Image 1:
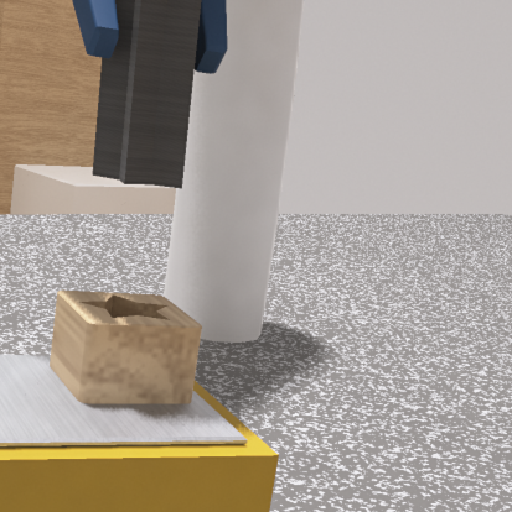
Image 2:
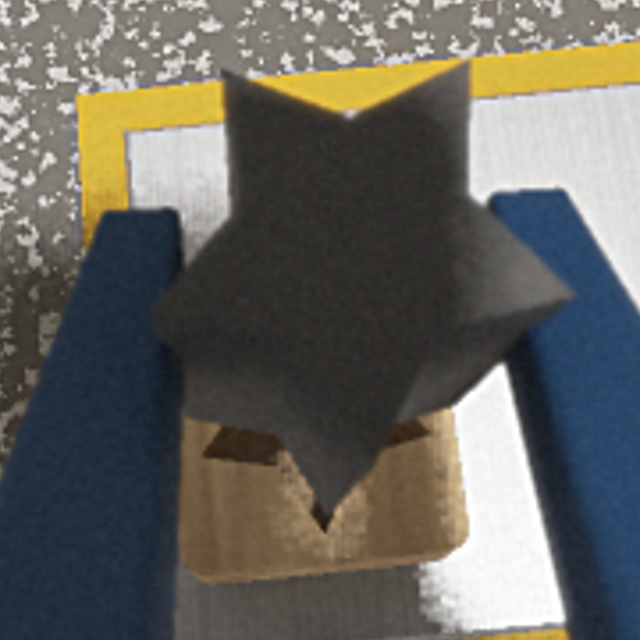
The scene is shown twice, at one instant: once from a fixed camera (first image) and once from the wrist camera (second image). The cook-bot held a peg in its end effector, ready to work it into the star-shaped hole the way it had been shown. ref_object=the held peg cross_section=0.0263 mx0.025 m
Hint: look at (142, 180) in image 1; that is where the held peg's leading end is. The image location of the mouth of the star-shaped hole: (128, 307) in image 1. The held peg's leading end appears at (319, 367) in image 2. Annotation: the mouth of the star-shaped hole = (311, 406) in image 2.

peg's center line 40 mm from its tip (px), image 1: (155, 33)
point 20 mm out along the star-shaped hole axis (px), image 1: (137, 239)
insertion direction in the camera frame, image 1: [-0.15, 0.95, 0.28]
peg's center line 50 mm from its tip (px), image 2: (345, 274)
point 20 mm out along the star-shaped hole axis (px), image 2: (313, 380)
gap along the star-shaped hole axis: 36.4 mm
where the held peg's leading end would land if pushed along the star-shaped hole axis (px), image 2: (314, 417)
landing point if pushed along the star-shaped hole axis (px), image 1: (126, 306)
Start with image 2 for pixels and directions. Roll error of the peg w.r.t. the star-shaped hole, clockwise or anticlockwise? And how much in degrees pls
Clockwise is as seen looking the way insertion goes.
clockwise, 2.9°
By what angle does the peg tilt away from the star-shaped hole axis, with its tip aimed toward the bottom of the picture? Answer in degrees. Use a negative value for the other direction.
-1.9
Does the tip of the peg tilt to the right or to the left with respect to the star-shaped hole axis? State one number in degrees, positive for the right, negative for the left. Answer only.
-1.3
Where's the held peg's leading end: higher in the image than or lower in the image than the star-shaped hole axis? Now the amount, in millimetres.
lower, 1.3 mm
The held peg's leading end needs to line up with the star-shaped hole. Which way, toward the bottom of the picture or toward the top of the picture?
up
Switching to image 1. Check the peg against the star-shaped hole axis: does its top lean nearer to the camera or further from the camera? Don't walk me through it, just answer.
further
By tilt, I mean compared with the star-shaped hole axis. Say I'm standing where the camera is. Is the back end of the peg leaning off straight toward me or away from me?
Away
